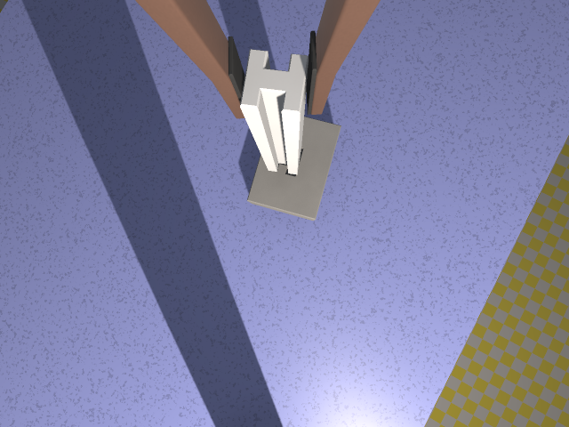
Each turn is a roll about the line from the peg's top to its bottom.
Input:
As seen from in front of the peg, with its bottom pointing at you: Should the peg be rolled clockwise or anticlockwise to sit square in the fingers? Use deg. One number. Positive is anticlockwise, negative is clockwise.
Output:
-11

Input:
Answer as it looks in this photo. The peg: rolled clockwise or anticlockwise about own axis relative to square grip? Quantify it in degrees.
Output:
11 degrees clockwise

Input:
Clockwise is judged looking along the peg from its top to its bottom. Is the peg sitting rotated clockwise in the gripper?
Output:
Yes
